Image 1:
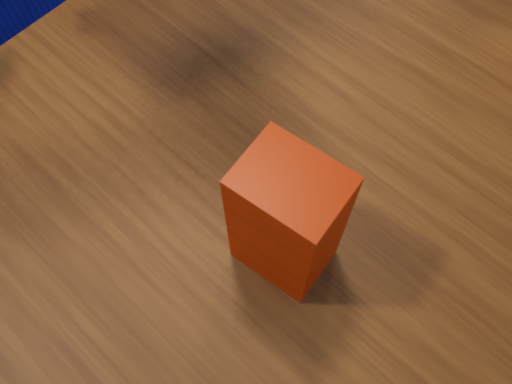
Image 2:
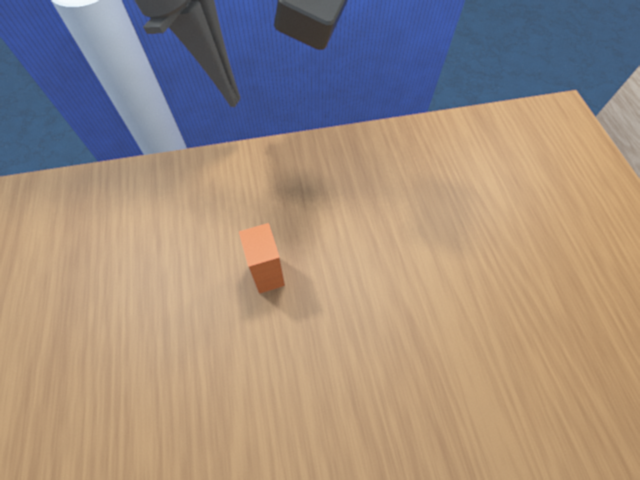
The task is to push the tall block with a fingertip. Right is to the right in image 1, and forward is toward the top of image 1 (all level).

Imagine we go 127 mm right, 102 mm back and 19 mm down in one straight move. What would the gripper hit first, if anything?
The tall block
